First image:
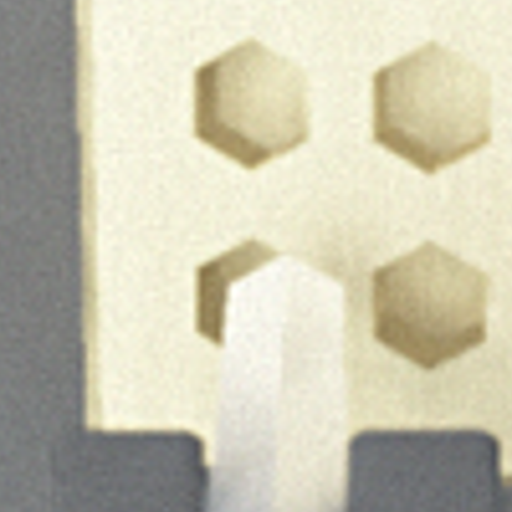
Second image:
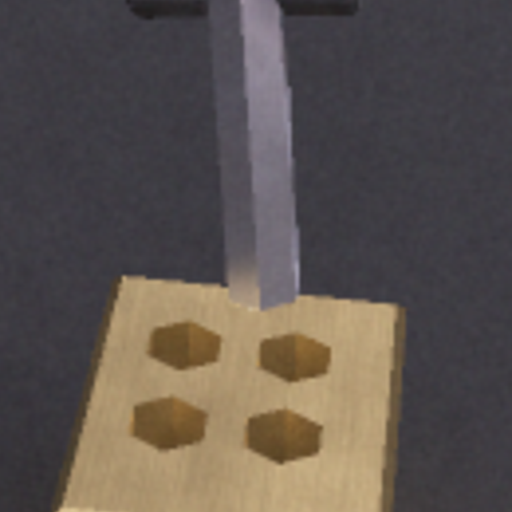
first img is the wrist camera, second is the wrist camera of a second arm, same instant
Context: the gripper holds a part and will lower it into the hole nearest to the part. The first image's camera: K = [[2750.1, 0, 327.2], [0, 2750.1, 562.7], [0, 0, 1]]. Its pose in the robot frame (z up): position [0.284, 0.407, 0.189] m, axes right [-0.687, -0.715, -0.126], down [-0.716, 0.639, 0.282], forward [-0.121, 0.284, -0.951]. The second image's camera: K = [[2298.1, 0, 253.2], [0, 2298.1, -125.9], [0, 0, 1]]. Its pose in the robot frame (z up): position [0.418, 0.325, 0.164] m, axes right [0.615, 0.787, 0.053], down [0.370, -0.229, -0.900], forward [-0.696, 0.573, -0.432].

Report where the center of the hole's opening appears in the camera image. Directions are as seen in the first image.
[252, 301]
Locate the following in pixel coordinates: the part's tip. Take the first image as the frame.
[287, 314]
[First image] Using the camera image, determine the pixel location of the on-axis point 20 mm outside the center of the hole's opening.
[197, 370]
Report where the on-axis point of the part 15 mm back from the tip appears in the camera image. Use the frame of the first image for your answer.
[283, 402]
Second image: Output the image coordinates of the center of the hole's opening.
[294, 357]
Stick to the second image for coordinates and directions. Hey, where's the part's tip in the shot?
[264, 295]
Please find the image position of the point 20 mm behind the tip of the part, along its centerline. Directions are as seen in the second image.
[253, 108]
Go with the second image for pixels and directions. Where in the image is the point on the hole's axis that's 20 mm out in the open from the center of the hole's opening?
[306, 189]
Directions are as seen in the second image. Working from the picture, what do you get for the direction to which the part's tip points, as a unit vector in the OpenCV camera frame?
[0.06, 0.95, 0.30]
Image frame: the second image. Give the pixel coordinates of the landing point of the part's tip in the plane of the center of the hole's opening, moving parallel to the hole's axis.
[260, 358]
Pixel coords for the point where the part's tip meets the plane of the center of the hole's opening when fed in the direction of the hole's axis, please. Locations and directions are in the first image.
[304, 290]
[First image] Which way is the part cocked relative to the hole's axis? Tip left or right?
Left
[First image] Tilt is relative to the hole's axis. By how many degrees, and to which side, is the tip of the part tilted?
7° to the left
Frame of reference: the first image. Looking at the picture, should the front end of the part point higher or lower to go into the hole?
lower
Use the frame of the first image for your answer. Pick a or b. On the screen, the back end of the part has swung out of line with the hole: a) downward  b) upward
a
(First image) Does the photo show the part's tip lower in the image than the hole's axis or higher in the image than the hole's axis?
Higher
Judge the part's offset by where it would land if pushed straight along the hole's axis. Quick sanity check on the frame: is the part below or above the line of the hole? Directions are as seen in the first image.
Above
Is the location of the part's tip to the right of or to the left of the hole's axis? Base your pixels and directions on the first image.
Right
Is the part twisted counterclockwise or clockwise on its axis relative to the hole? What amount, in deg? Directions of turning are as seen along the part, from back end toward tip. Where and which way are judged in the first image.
0°
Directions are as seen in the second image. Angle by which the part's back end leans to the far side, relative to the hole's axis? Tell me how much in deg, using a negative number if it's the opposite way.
+8
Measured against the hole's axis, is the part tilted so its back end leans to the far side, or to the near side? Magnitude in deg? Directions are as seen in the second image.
8° to the far side
